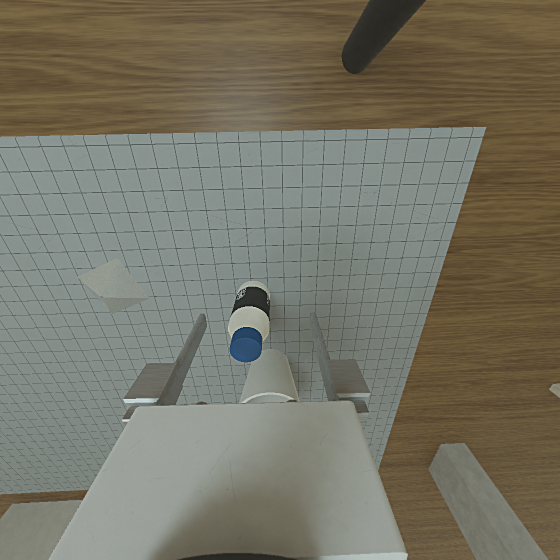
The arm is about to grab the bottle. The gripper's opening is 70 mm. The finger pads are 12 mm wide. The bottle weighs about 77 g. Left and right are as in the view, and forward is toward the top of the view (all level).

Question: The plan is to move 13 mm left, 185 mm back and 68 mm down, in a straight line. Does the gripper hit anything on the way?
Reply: Yes.
